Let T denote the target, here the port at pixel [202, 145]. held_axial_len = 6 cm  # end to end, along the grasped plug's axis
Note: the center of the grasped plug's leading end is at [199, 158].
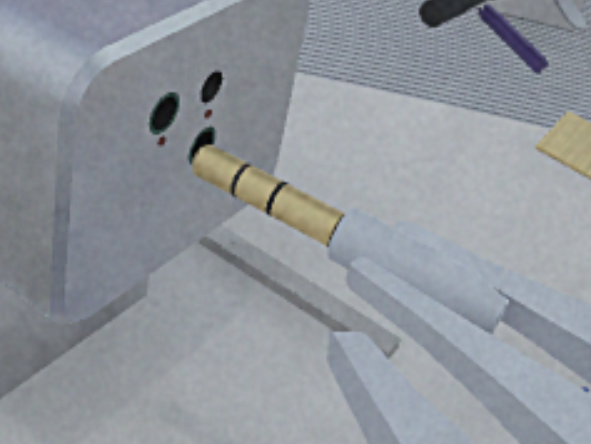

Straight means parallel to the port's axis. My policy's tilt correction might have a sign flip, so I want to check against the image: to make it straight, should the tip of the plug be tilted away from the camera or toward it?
The tip should be tilted away from the camera.

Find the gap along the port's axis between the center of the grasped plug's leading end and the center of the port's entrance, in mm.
12.7

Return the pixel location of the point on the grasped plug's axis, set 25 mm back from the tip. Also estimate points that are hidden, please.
[317, 220]

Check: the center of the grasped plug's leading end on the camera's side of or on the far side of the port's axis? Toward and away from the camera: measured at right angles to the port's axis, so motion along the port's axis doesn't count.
camera's side

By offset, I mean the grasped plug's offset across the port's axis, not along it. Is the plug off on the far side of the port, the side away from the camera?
No

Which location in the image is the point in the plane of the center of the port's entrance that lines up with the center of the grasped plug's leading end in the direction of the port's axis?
[146, 127]

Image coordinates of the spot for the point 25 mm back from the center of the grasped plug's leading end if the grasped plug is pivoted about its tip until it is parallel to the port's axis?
[312, 225]

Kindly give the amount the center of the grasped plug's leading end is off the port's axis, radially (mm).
23.7
